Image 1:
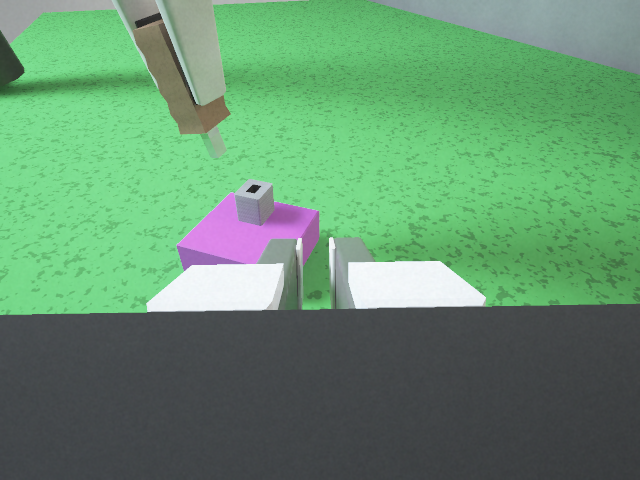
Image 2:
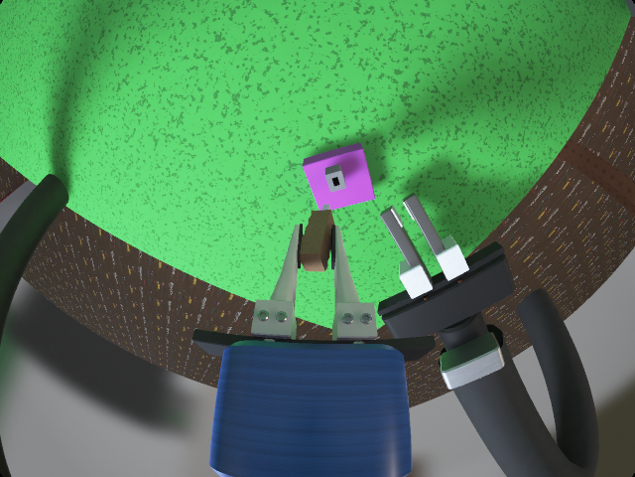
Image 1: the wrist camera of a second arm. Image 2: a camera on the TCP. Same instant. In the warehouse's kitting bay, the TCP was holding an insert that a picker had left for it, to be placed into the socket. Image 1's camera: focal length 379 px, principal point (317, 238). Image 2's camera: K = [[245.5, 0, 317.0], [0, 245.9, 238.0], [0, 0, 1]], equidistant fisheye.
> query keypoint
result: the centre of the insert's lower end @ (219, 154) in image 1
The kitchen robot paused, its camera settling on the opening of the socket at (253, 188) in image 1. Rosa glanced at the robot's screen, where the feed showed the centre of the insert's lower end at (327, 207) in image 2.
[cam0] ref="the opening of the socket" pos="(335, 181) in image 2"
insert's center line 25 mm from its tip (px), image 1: (193, 96)
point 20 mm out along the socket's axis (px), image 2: (337, 193)
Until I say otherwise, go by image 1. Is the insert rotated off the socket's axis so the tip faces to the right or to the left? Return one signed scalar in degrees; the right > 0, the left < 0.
+13
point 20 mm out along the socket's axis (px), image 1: (249, 148)
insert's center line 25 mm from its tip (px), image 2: (320, 231)
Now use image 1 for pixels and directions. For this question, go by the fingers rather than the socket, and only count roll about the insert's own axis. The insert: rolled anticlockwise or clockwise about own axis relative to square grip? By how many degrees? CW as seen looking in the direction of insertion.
Hard to tell from this view: somewhere between 6° clockwise and 22° anticlockwise. A closer look or another angle would help.
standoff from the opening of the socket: 20 mm
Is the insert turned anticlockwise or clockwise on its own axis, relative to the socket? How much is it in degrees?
Hard to tell from this view: somewhere between 29° clockwise and 0°. I'd look again from closer, or from another side.
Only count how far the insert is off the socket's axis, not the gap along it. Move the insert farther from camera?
Yes
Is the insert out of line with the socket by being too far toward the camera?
Yes
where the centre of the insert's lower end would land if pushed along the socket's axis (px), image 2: (327, 194)
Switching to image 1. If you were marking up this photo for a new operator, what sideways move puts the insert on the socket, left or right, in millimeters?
Right, 13 mm
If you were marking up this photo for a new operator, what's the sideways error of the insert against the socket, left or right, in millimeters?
Left, 13 mm
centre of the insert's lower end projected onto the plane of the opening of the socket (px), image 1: (226, 194)
